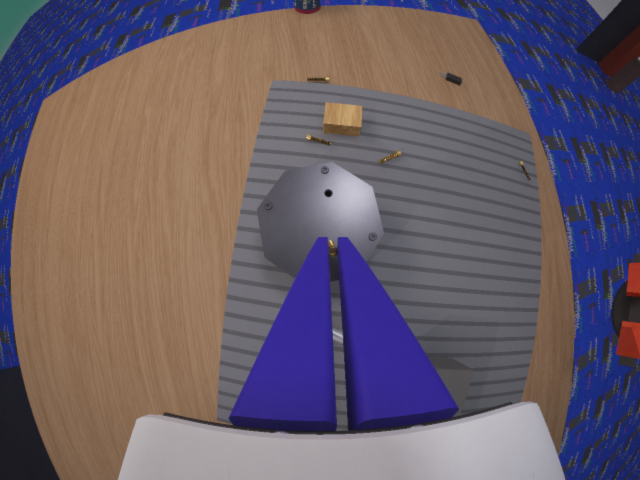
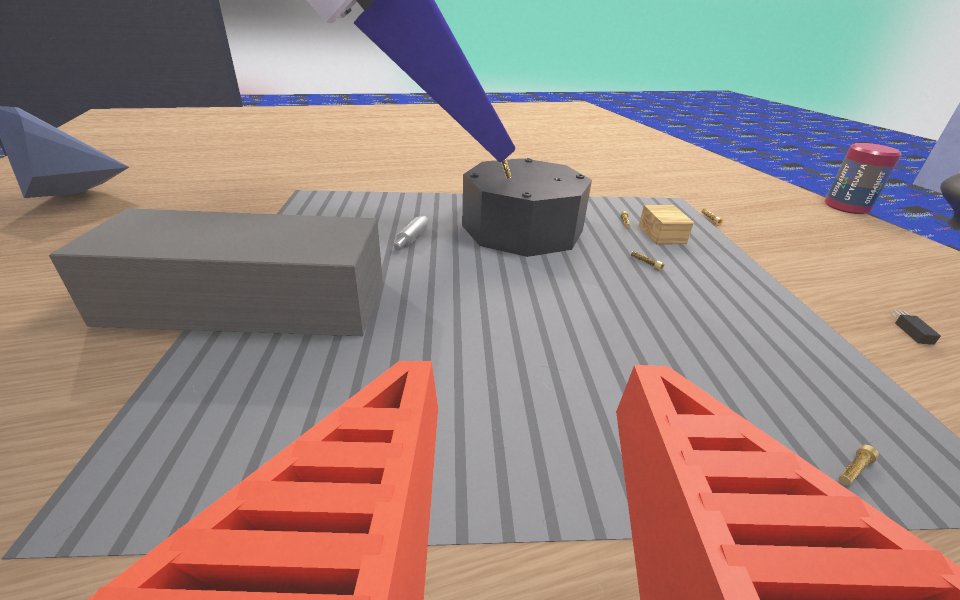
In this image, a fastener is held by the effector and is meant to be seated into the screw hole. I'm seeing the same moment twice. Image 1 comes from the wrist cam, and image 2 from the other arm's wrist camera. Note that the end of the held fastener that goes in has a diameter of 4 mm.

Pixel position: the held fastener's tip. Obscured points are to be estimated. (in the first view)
(330, 243)
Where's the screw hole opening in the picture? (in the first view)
(328, 193)
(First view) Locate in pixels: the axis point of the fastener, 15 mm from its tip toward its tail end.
(332, 248)
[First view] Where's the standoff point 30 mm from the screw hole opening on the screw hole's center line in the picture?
(329, 177)
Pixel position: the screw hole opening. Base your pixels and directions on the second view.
(557, 179)
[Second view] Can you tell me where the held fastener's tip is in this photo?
(508, 177)
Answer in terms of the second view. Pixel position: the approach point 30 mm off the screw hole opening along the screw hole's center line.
(563, 135)
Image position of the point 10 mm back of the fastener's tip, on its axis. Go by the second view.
(504, 164)
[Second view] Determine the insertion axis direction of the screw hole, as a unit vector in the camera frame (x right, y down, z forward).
[-0.04, 0.83, 0.55]
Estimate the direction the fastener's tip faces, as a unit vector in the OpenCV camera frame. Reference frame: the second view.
[0.32, 0.75, 0.59]
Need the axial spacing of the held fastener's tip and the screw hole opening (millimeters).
2.5
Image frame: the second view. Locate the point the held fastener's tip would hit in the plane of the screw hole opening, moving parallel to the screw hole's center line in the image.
(508, 181)
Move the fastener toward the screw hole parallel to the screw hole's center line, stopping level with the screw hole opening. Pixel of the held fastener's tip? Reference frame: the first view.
(330, 243)
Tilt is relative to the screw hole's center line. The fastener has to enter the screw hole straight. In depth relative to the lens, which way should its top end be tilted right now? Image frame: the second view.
Away from the lens
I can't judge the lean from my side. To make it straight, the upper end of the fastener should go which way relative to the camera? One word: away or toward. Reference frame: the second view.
away
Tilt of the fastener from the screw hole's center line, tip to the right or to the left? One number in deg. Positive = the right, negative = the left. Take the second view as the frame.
20
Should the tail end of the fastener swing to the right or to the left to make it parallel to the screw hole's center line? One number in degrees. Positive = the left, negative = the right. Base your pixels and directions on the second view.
-20
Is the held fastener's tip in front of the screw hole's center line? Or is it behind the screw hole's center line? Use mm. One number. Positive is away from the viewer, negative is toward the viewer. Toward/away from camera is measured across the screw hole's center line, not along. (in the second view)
-12.6
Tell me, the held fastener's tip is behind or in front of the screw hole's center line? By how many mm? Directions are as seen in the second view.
12.6 mm in front
